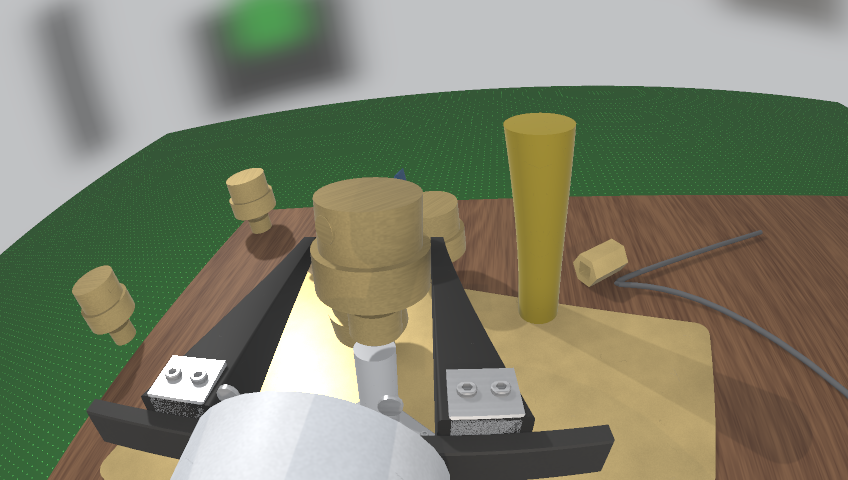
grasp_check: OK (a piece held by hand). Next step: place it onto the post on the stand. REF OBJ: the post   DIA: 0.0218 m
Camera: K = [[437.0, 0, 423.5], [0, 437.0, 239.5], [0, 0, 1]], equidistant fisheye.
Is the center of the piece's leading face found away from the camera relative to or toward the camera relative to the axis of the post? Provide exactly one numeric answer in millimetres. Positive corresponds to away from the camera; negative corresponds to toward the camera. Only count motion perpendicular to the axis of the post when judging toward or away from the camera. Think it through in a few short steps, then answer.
Leading end at [375, 330], post at [374, 347]
Gap along the axis ≈ 12.2 mm
Pushed straight on, it lands at [377, 349]
Its miss has a component of 1.9 px toward the camera
Scale that way ≈ 1.22 px/mm
Offset = 1.9 / 1.22 = 1.6 mm
Answer: -1.6
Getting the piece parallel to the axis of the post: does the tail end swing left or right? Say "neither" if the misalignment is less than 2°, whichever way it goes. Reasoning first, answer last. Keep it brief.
Leading end at [375, 330]
50 mm back along its center line: [369, 237]
If it were straight, that would be at [369, 237]
The difference has a component of 0.0 px left
At about 2.29 px/mm, that's 0.0 / 2.29 = 0.0 mm
Its tail end leans asin(0.0 / 50) = 0° that way
Answer: neither
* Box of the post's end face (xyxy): [353, 335, 395, 361]
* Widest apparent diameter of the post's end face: 43 px
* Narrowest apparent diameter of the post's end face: 26 px
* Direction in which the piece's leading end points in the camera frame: [0.00, 0.91, 0.41]
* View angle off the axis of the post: 52°
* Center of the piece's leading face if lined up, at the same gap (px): [372, 328]
